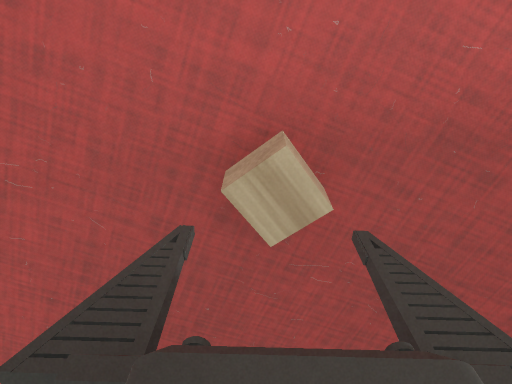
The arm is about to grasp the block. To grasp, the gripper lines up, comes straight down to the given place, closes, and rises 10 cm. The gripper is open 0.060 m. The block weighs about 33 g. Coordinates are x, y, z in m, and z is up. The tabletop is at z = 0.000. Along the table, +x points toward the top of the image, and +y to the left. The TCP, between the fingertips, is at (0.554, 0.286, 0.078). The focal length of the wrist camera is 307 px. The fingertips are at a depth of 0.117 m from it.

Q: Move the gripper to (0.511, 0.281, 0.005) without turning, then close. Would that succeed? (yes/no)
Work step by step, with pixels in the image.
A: Open fingertips: (228, 222) and (319, 225)
Their height above the table: 0.005 m
Way in: clear.
The fingers overlap it by 0.022 m from their tips.
They only catch its edge, so the first finger pushes it aside.
Answer: no

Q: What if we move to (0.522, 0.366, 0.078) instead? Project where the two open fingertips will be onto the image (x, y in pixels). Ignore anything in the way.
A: (12, 291) and (153, 295)

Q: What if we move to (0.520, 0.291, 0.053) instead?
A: (200, 258) and (319, 261)
